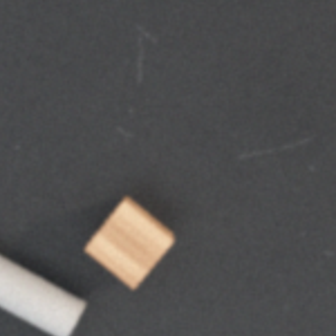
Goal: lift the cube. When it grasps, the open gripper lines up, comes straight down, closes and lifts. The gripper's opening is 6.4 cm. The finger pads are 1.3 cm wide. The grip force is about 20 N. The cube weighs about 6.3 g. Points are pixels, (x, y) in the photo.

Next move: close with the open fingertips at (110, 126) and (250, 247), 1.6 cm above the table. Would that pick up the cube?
No.
